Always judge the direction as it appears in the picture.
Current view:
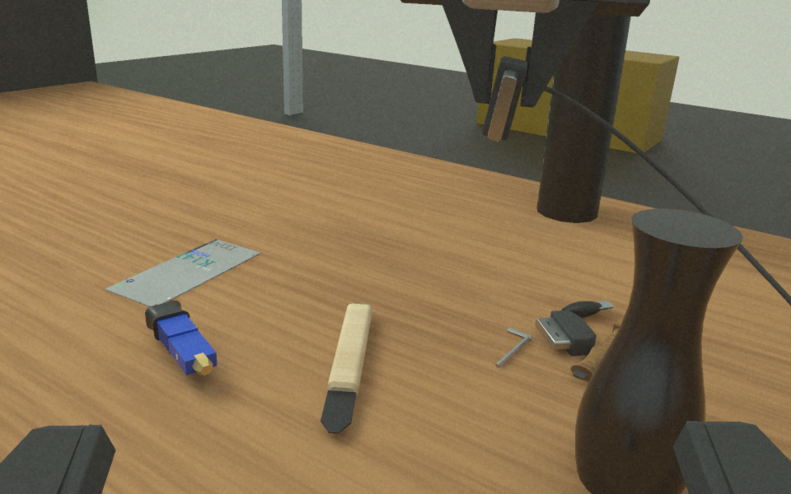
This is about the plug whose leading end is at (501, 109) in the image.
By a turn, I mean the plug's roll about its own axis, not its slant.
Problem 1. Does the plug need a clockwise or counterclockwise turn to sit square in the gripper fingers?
counterclockwise
